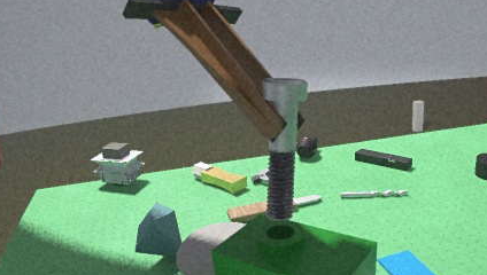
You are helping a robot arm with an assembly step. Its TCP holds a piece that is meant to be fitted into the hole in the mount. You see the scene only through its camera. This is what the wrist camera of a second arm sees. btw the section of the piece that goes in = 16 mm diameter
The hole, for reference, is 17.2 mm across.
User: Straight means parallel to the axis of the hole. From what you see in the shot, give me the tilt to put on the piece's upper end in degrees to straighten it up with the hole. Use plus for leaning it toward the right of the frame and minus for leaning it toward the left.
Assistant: -6°
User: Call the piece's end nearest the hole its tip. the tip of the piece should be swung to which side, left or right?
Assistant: right
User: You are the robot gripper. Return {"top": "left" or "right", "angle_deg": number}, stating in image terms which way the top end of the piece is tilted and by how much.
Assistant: {"top": "right", "angle_deg": 6}
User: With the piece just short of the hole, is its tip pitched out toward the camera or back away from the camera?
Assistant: Out toward the camera
